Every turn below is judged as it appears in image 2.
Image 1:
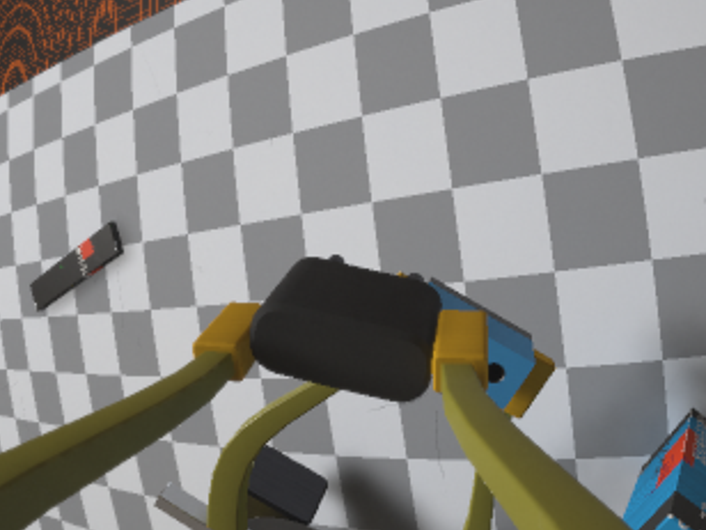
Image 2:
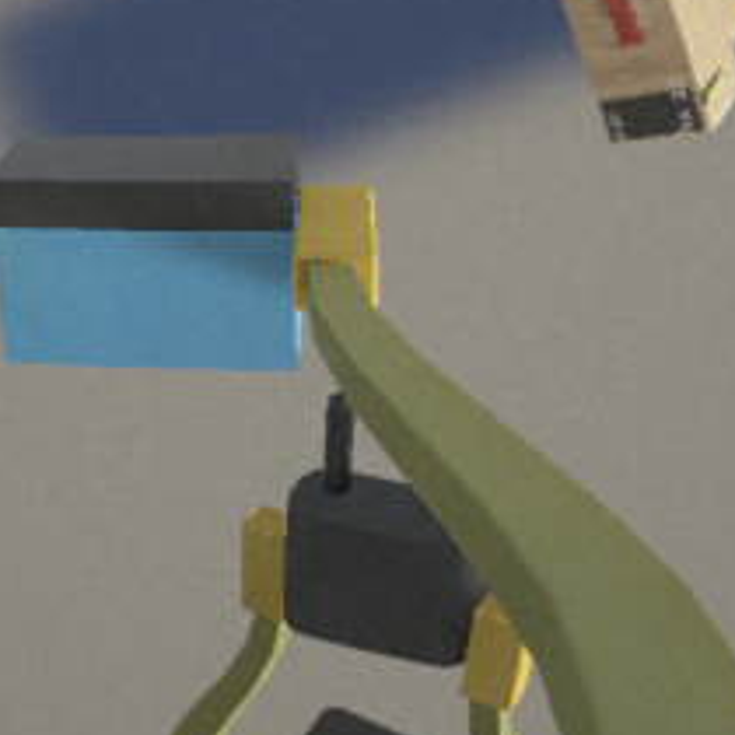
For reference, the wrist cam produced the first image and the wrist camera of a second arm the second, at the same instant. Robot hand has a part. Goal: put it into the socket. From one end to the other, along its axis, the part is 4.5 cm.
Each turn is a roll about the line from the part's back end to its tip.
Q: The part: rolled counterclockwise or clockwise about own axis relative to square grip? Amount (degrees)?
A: Counterclockwise, 12°
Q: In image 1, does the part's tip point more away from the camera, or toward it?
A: Away
